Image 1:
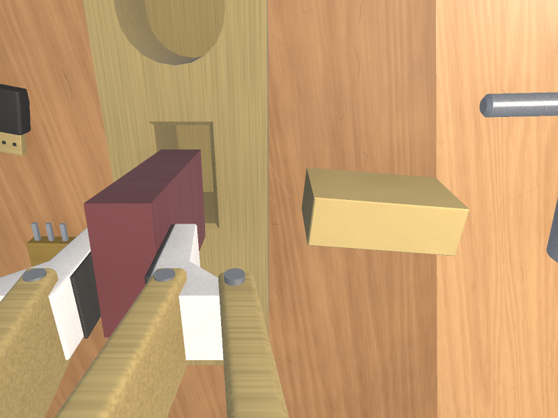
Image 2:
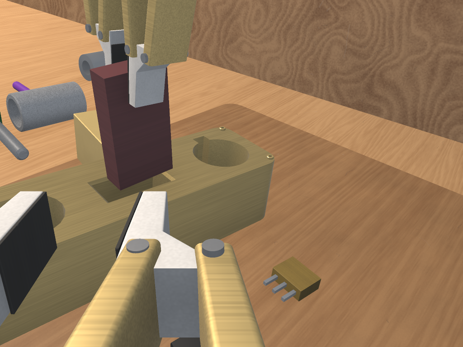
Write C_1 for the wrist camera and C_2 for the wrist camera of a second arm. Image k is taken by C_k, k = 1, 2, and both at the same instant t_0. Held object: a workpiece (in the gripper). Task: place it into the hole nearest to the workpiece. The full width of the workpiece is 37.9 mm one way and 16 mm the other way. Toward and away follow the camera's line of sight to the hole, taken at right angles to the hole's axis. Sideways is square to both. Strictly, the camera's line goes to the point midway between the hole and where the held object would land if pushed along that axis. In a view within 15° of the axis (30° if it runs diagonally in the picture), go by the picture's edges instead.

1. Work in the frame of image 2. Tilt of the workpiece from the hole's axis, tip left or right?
Right
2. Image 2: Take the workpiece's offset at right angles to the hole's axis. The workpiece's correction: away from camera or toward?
Toward the camera.
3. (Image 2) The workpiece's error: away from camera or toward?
Away from the camera.
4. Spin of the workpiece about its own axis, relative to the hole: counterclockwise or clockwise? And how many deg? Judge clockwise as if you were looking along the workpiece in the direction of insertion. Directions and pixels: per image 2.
0°
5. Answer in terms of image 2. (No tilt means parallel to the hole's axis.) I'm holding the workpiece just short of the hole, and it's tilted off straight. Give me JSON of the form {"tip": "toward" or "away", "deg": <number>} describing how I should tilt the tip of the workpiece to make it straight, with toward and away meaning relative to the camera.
{"tip": "toward", "deg": 3}
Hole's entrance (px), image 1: (185, 178)
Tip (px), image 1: (184, 194)
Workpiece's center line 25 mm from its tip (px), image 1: (169, 214)
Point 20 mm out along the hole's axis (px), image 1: (175, 196)
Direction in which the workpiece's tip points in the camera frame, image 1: [0.00, -0.32, 0.95]
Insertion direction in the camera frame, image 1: [0.00, -0.41, 0.91]
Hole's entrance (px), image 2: (132, 181)
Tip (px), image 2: (140, 173)
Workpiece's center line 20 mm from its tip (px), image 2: (137, 146)
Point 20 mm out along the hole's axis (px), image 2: (132, 153)
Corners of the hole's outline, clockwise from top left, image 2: (91, 183), (152, 164), (171, 179), (108, 200)
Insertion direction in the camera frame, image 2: [-0.10, 0.85, 0.51]
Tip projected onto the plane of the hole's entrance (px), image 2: (140, 178)
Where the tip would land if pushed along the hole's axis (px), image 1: (185, 190)
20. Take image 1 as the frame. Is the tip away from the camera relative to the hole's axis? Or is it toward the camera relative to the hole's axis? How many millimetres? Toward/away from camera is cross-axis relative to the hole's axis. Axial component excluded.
5 mm away
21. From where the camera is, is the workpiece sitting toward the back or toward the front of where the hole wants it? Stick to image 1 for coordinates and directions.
back
